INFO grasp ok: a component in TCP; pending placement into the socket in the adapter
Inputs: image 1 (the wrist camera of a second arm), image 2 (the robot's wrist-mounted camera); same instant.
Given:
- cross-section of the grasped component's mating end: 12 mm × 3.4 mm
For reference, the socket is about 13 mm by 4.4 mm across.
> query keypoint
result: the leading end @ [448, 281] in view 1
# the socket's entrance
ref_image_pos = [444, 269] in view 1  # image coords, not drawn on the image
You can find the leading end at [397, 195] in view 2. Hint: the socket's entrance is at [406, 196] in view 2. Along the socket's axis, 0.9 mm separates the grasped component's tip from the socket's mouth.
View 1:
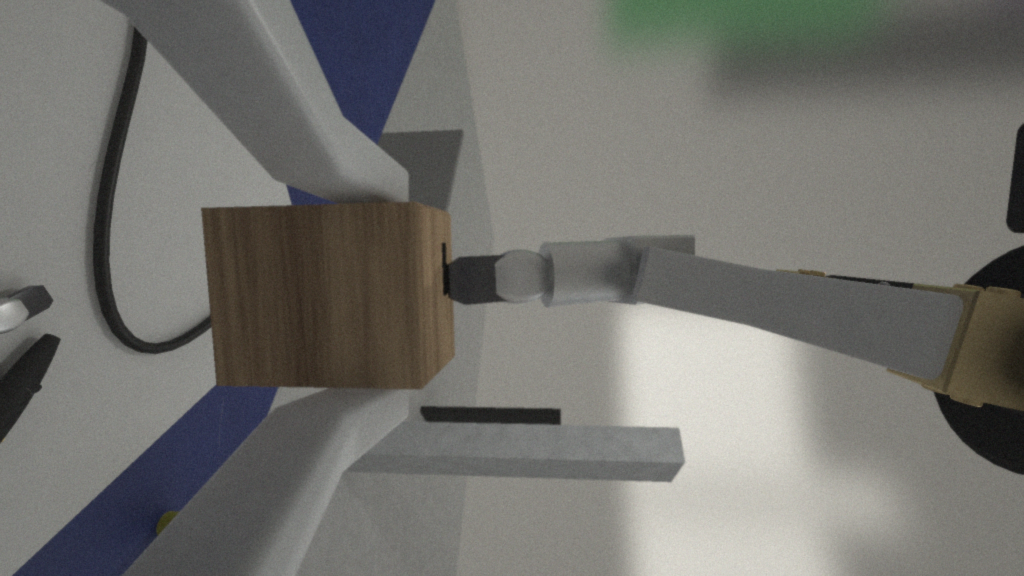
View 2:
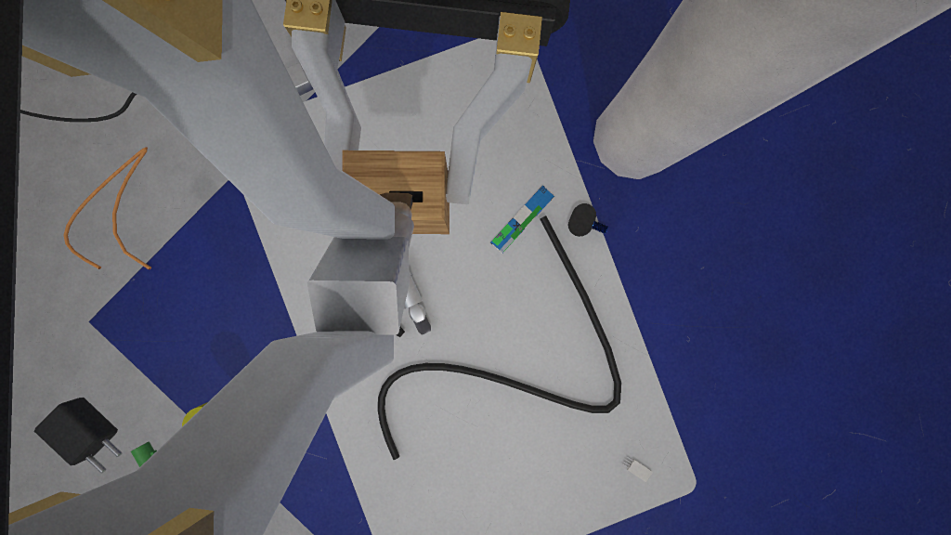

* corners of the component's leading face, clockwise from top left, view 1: [446, 264], [448, 264], [450, 298], [448, 298]
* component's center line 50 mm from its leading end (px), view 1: [613, 270]
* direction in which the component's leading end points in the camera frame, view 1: [-0.90, 0.08, -0.42]
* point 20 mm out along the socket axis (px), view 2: [397, 184]
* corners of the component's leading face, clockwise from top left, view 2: [386, 192], [408, 193], [408, 199], [386, 198]
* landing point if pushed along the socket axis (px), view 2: [397, 196]
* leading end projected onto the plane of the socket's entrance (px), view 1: [444, 281]
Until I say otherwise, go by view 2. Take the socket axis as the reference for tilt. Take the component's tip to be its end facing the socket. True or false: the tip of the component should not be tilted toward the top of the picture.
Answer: True
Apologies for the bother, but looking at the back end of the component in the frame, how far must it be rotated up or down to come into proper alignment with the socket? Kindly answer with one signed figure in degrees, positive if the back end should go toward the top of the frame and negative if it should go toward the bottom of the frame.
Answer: +31°
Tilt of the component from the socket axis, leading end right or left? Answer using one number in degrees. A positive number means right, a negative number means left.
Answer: -1
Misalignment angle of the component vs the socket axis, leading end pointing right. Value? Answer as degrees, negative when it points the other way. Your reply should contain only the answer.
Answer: -1
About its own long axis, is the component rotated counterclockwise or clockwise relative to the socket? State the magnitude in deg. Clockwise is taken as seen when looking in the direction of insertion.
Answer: clockwise, 1°
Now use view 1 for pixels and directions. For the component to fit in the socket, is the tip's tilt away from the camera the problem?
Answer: No
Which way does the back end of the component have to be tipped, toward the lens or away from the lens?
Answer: Toward the lens
